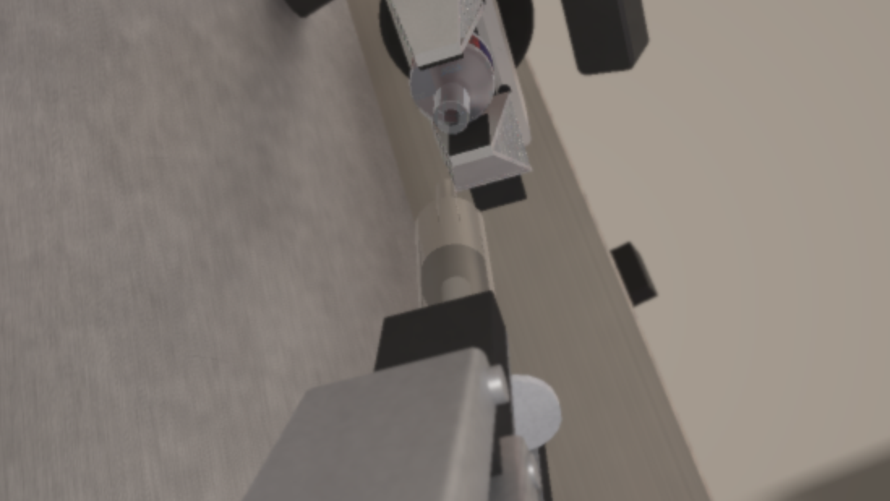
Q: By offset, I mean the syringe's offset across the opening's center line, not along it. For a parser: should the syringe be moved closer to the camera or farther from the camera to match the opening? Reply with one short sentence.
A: It should be moved farther from the camera.

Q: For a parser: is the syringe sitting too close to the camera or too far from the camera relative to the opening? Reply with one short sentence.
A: It is too close to the camera.

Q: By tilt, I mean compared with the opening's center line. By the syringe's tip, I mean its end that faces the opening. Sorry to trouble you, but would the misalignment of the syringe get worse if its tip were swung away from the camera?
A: No

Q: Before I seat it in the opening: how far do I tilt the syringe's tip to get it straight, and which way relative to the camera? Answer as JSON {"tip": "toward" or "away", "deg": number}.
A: {"tip": "away", "deg": 3.7}

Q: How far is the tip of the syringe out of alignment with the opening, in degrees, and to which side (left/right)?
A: 3.9 degrees, left

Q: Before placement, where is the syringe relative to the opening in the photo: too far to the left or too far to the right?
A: It's too far to the left.

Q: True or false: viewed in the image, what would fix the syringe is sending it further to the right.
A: True

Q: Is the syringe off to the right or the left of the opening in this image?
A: The left
